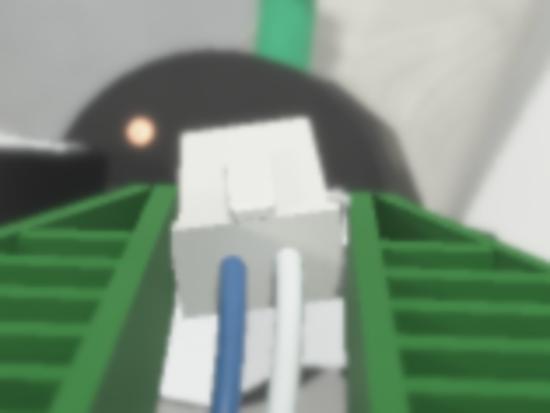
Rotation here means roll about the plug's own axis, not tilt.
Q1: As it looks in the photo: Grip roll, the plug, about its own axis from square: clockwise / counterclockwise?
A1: counterclockwise

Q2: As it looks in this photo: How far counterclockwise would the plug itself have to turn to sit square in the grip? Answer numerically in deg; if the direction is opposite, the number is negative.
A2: -9

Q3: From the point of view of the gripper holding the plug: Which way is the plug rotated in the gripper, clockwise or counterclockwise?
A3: counterclockwise
